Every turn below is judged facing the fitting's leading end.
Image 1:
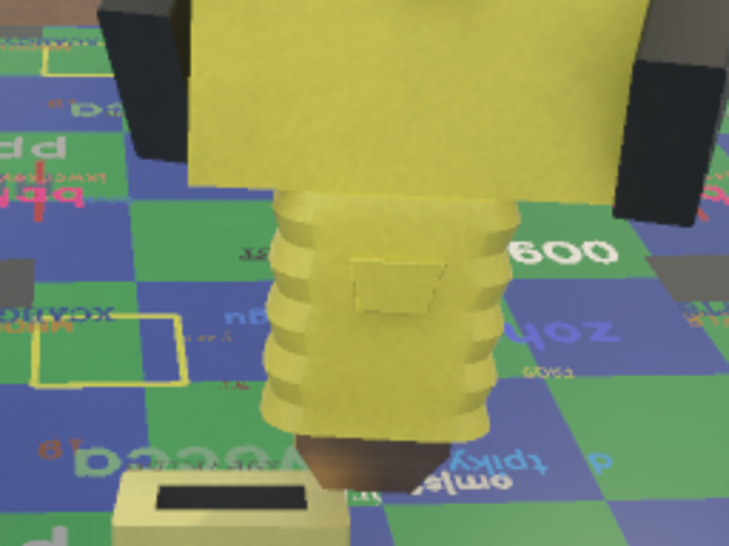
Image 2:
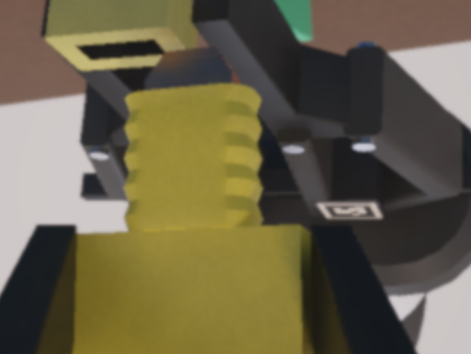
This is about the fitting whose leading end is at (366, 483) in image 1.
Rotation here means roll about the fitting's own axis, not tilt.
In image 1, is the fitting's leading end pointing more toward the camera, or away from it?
Away

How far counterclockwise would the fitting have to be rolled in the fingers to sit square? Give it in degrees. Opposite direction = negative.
17.3
